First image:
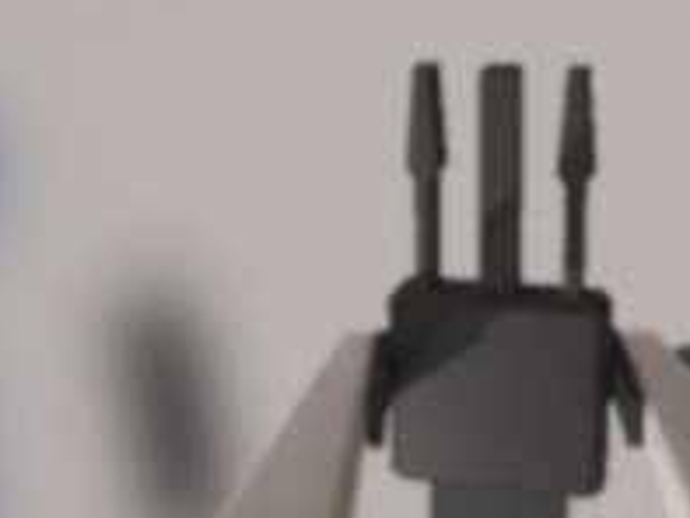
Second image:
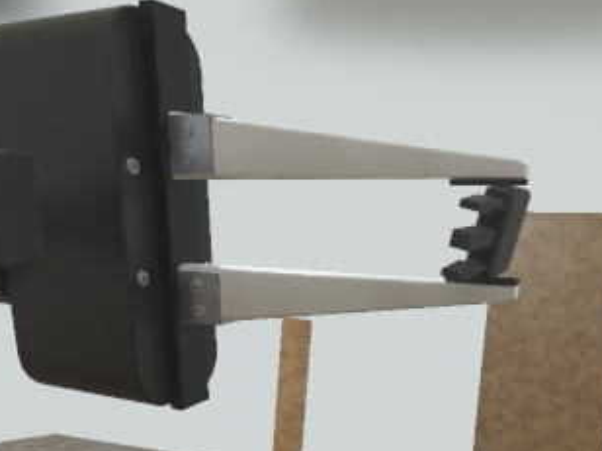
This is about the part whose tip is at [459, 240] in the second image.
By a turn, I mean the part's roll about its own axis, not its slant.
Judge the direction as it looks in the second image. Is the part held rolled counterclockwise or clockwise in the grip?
clockwise
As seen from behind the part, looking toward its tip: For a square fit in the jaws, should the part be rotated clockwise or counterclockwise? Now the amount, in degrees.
clockwise, 13°
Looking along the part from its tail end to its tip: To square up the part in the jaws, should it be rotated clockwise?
yes
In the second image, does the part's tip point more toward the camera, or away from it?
toward
